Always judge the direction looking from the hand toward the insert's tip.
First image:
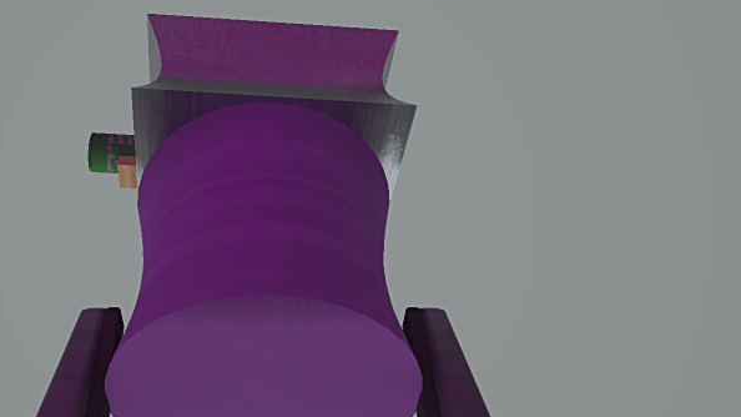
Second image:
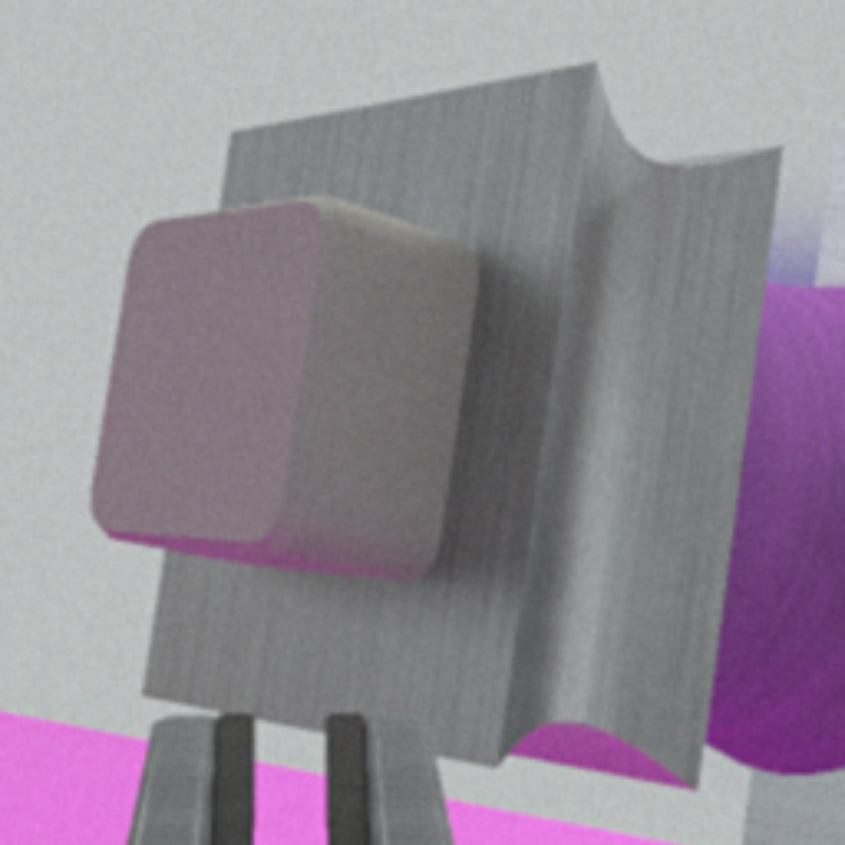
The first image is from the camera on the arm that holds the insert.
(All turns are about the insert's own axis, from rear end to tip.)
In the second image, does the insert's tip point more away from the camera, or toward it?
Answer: Toward

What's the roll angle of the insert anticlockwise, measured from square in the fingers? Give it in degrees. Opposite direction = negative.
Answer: -4.3
